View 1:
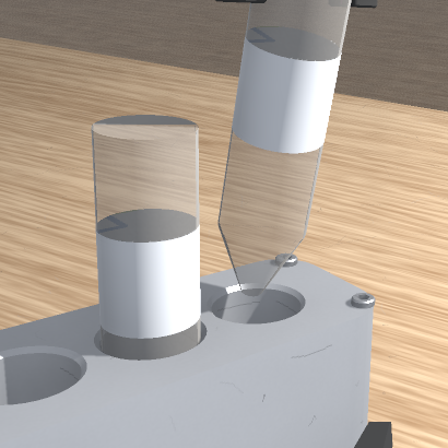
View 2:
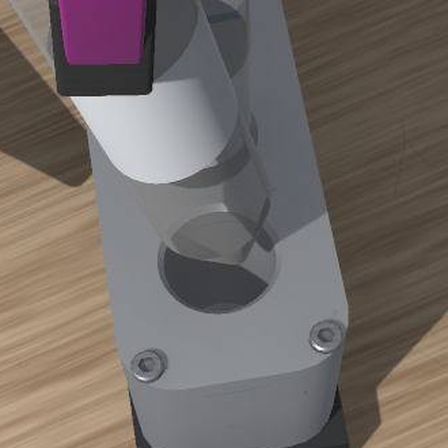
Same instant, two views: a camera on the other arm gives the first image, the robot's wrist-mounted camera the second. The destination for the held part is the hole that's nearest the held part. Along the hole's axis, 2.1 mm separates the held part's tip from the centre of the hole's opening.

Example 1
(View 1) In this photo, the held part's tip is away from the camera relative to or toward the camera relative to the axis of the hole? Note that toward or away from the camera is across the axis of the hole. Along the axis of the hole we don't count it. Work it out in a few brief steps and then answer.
View 1: tip at (251, 290), hole at (256, 302)
View 2: tip at (235, 252), hole at (219, 257)
Let g be the gap along the axis, d the offset away from view 1's camera, and s the offset to the right in view 1
s ≈ -1.3 mm
In view 1 it looks 3.2 mm out along the axis: 0.9 g + 0.43 d = 3.2
In view 2 it looks 3.3 mm across the axis (right is positive): 0.88 d - 0.47 s = 3.3
Solving: g = 2.1 mm, d = 3.1 mm
So: away
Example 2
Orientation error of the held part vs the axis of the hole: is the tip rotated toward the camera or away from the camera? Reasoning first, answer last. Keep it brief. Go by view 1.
If it were straight, the held part would be seen about 65° from end-on
It's seen about 56° from end-on
Its tail end leans 65 - 56 = 9° toward the camera, so its tip points away from the camera
So: away
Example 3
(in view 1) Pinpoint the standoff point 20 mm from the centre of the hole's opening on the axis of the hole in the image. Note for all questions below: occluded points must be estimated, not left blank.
(257, 230)
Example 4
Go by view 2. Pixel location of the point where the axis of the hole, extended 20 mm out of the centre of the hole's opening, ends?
(215, 202)
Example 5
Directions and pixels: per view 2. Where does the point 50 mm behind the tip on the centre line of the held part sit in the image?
(162, 106)
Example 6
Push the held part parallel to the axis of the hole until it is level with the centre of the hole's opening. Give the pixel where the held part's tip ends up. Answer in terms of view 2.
(236, 257)
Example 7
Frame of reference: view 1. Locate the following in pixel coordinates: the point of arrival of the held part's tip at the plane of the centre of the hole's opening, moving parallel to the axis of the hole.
(251, 297)
